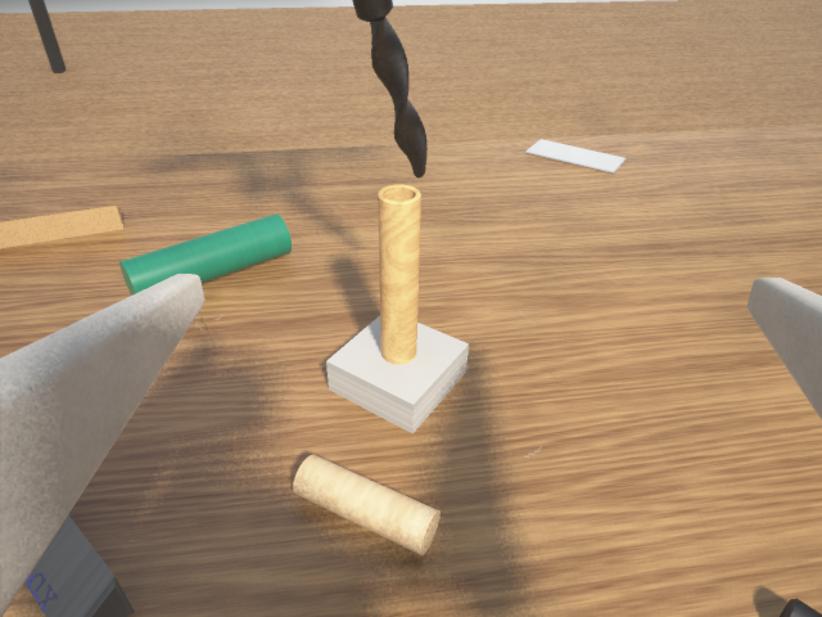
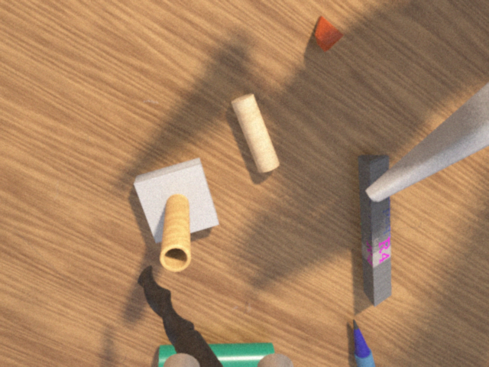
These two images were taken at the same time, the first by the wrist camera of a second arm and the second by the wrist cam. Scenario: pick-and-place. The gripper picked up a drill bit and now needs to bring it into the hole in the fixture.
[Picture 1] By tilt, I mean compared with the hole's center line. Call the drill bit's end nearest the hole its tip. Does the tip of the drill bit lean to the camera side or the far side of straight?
It leans to the far side, by 15.1°.
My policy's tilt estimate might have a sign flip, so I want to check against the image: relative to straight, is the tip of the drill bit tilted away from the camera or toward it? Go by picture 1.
The tip is tilted away from the camera.
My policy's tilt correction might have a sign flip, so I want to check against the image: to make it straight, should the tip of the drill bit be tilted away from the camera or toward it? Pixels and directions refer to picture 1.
The tip should be tilted toward the camera.
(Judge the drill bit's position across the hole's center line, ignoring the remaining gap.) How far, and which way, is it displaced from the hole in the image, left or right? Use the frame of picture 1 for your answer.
5.7 mm right
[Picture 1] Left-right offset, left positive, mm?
-5.7 mm
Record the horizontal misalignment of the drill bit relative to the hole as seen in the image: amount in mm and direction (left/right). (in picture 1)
5.7 mm right
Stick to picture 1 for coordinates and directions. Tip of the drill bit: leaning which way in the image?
Right
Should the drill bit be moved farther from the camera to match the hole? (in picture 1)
No
